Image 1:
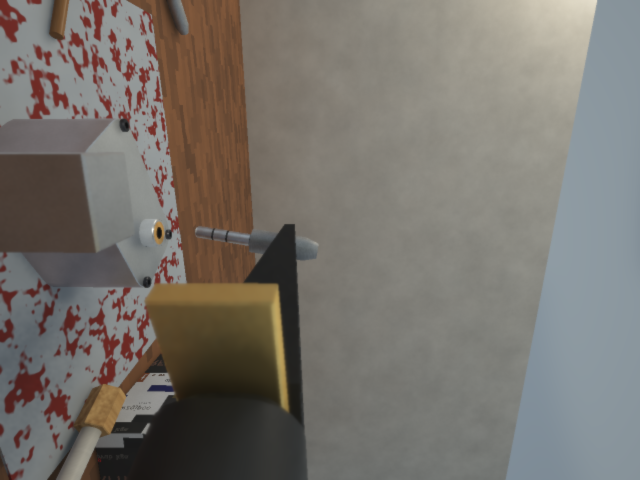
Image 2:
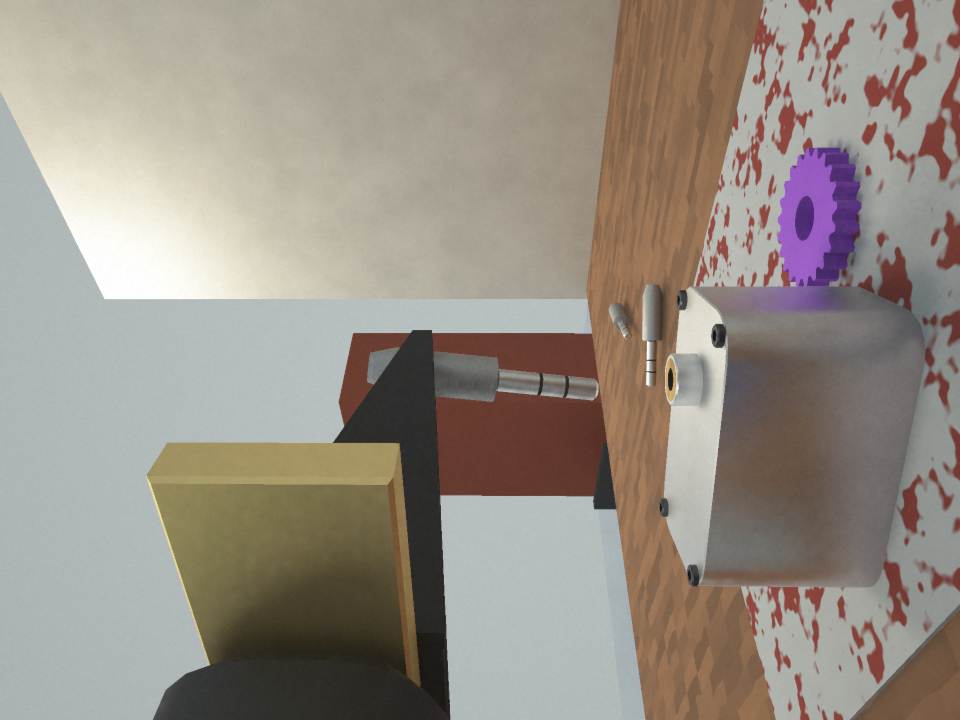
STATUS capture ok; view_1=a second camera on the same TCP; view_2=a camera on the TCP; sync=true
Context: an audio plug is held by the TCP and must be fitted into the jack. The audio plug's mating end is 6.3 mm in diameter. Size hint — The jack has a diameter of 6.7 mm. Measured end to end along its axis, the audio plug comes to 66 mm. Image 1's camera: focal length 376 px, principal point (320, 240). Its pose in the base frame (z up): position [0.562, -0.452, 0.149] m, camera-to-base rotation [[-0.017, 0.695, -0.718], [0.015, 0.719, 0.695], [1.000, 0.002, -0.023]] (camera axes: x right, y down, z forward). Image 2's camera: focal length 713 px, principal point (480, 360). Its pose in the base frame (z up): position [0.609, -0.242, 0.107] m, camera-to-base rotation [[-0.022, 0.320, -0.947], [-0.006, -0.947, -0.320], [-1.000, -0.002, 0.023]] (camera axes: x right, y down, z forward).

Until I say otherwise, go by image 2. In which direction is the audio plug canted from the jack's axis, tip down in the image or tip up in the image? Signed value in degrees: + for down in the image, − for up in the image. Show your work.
Tip at (596, 389)
50 mm back along its center line: (424, 372)
If it were straight, that would be at (424, 389)
The difference has a component of 16.5 px up in the image
At about 3.48 px/mm, that's 16.5 / 3.48 = 4.7 mm
Its back end leans asin(4.7 / 50) = 5° that way, so its tip points down in the image
Answer: +5
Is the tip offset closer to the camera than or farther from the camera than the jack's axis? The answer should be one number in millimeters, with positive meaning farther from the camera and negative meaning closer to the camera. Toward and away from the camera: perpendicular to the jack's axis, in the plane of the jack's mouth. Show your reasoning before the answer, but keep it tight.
Image 2: tip at (596, 389), jack at (670, 379)
Image 1: tip at (196, 231), jack at (159, 232)
Let g be the gap along the axis, d the offset away from image 2's camera, and s the offset downward in image 2
s ≈ 3.0 mm
In image 2 it looks 20.8 mm out along the axis: 0.97 g + 0.24 d = 20.8
In image 1 it looks -0.9 mm across the axis (down is positive): -0.9 d - 0.44 s = -0.9
Solving: g = 21.6 mm, d = -0.5 mm
Answer: -0.5
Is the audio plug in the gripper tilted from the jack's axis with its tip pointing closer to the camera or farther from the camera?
Farther
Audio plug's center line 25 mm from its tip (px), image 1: (242, 238)
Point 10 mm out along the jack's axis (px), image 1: (177, 232)
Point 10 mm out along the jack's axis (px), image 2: (636, 379)
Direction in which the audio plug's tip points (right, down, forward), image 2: [0.99, 0.10, 0.11]
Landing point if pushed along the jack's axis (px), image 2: (671, 390)
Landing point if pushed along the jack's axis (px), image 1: (156, 231)
